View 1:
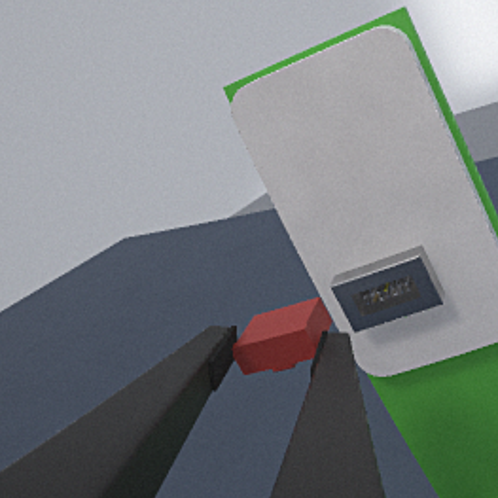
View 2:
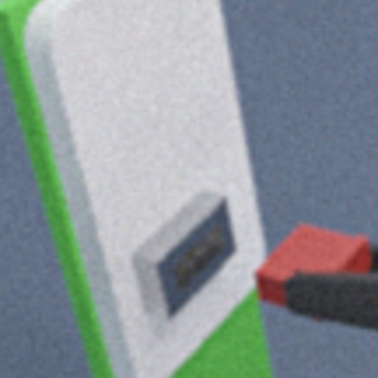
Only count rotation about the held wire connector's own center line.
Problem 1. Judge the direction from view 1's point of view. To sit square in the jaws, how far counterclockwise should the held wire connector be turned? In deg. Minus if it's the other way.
-23
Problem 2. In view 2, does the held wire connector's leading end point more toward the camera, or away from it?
away
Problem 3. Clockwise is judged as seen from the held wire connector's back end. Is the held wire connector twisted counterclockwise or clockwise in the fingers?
counterclockwise
